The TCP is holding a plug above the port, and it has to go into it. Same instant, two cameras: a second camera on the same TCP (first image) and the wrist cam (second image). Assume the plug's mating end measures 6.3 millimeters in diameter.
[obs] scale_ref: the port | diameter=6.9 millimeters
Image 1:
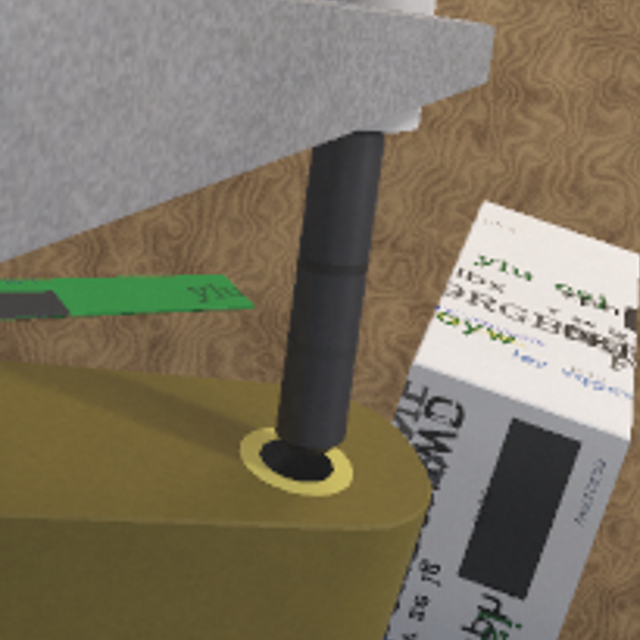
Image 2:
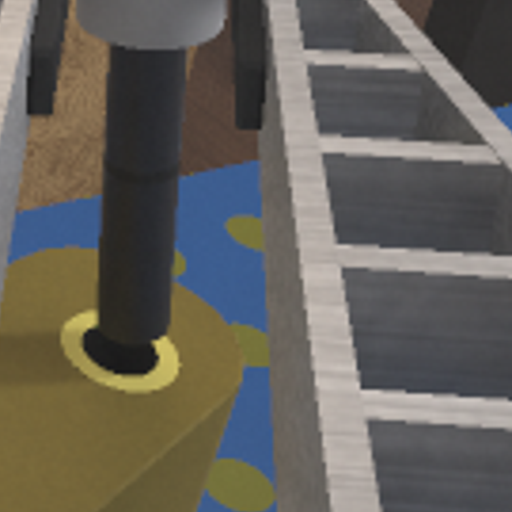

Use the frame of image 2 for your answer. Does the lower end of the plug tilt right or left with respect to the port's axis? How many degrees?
Right, 12°
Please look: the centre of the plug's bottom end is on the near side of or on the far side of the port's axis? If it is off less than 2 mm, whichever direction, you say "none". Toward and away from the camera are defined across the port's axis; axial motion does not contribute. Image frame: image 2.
none
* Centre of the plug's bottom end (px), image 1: x=309, y=443
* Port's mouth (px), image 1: x=296, y=460
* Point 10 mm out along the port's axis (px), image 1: x=327, y=363
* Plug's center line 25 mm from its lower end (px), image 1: x=344, y=173
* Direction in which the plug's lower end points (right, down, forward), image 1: [-0.14, 0.99, 0.09]
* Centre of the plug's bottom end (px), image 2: x=132, y=331
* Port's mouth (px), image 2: x=119, y=350
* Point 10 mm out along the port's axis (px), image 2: x=149, y=255
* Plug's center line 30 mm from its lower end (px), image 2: x=149, y=16
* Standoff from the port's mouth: 2.0 mm
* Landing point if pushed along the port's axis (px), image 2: x=126, y=350
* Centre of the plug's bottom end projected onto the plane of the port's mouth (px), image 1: x=302, y=463
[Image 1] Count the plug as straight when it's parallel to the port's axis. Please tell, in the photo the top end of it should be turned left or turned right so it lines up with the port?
right
